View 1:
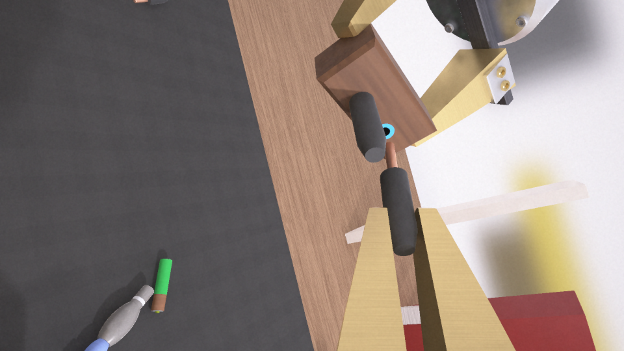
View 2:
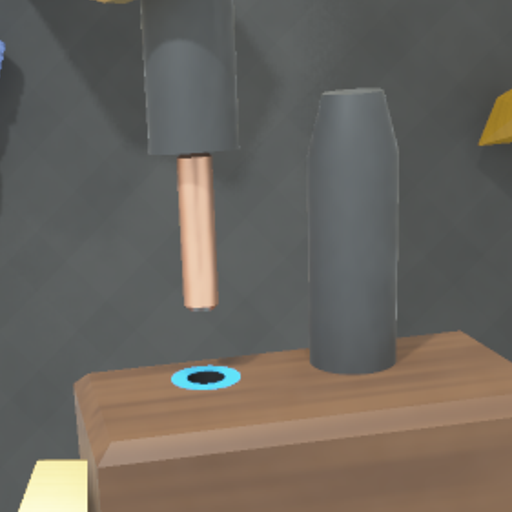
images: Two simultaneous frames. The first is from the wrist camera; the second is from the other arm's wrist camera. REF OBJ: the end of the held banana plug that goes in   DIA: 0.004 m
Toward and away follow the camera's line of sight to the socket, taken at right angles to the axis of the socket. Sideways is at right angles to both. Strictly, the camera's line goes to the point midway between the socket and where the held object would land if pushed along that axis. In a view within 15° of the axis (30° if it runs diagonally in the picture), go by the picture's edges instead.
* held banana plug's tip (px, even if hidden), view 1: [388, 144]
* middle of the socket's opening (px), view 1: [384, 131]
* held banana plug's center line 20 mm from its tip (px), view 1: [394, 180]
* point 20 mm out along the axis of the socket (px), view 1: [394, 163]
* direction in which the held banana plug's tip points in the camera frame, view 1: [0.04, -0.72, 0.69]
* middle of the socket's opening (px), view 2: [205, 377]
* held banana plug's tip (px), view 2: [201, 309]
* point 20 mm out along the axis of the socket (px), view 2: [197, 211]
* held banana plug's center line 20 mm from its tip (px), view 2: [193, 133]
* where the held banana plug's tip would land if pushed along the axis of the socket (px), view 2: [204, 378]
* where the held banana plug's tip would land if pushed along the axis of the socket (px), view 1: [385, 131]
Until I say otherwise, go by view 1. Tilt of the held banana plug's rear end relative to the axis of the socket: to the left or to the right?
left
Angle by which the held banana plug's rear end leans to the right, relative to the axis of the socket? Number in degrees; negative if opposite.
-6
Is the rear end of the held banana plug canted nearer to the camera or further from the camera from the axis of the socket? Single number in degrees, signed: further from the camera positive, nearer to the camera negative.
1
